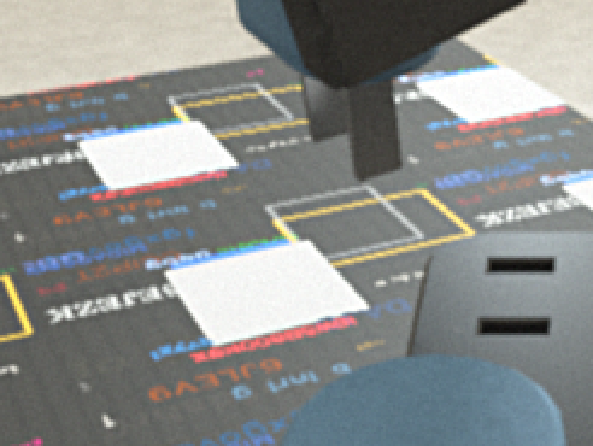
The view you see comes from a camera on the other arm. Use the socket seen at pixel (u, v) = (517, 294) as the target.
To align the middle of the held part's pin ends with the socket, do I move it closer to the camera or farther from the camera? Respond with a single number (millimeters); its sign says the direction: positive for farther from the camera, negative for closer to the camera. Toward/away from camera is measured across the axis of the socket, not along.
-32.6

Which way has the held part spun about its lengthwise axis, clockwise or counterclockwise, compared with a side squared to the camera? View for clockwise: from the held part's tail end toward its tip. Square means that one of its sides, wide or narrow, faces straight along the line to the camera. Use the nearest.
counterclockwise

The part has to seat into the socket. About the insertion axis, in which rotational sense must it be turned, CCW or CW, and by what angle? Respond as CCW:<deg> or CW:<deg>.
CW:36.4

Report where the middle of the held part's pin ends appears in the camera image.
(355, 154)

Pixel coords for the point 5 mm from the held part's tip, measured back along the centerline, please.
(351, 120)

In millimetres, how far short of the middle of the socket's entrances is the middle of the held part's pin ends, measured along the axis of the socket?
2.5 mm

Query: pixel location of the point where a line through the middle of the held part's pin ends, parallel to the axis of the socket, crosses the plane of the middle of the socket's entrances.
(358, 171)
